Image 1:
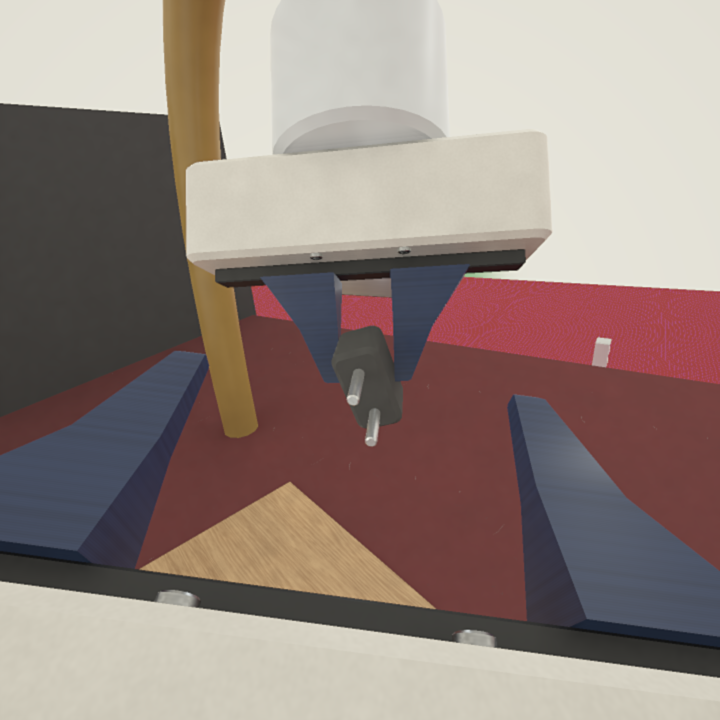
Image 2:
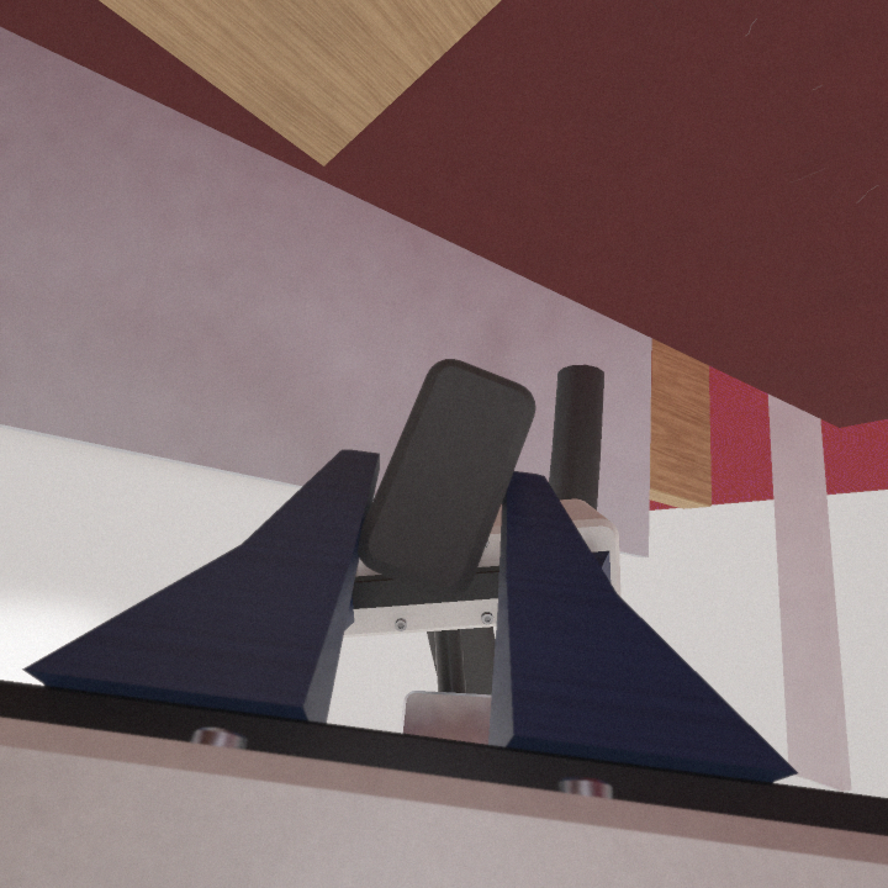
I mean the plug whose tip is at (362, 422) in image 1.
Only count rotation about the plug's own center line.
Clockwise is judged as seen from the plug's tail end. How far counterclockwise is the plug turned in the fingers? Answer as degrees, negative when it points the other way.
-14
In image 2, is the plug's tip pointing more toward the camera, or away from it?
away
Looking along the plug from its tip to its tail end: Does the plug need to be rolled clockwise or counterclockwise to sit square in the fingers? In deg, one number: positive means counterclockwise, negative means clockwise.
-14
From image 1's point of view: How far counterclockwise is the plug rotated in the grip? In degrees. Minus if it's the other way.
14
